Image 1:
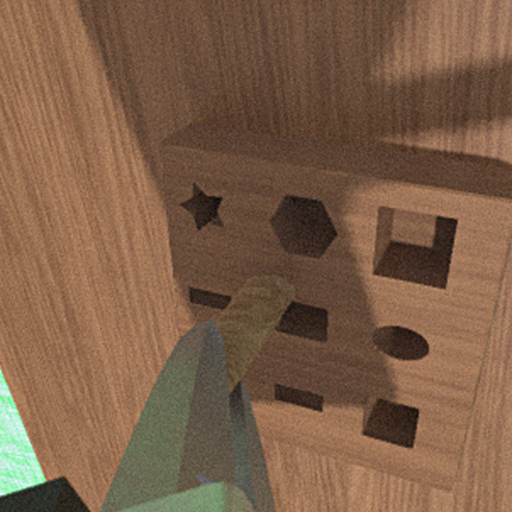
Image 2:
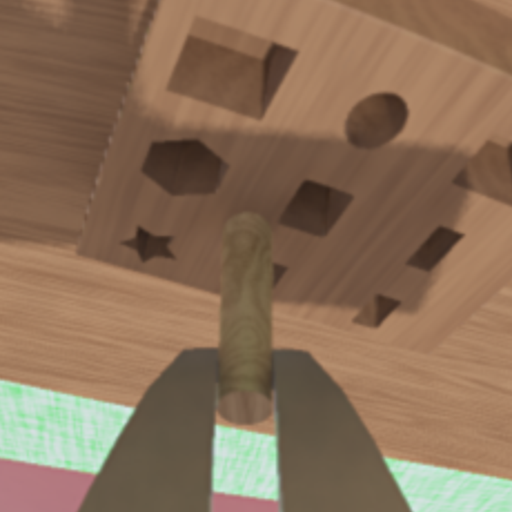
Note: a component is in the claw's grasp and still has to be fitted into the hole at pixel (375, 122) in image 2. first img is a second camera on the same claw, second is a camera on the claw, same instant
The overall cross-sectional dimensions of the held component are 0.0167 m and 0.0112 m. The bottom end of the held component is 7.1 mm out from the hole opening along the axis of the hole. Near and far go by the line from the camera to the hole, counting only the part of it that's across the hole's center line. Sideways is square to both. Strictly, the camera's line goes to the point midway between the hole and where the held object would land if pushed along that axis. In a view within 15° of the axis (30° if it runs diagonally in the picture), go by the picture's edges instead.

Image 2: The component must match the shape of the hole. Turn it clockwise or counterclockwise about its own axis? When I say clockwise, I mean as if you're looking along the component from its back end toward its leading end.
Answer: clockwise
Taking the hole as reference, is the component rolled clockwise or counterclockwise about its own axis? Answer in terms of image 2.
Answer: counterclockwise
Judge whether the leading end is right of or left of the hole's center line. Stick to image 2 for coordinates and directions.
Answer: left
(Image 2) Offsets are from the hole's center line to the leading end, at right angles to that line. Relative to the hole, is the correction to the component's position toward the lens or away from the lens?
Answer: Toward the lens
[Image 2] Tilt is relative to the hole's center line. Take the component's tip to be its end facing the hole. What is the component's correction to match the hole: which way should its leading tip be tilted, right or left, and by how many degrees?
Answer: Right, 6 degrees
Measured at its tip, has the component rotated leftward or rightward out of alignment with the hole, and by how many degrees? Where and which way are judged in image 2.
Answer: Leftward, 6°
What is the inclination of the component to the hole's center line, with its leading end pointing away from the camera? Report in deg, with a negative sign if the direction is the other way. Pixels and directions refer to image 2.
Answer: -2
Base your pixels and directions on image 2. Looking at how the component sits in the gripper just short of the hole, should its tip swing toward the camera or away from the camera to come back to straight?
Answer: Its tip should swing 2° away from the camera.
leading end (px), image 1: (269, 290)
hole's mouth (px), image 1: (400, 343)
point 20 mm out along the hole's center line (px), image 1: (380, 383)
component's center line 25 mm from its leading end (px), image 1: (231, 343)
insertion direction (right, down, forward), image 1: [0.39, -0.56, 0.73]
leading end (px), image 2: (247, 235)
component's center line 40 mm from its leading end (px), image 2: (245, 396)
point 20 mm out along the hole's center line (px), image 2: (373, 196)
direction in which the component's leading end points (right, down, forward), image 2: [-0.03, -0.89, 0.46]
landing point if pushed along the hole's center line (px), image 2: (250, 211)
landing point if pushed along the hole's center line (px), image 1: (278, 279)
